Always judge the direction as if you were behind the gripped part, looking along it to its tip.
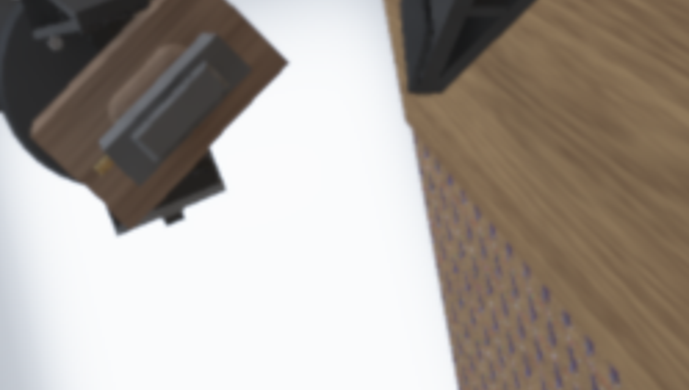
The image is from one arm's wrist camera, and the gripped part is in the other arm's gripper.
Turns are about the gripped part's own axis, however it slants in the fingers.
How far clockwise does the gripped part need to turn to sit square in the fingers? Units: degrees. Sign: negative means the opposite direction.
-24
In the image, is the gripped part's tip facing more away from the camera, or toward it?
Toward
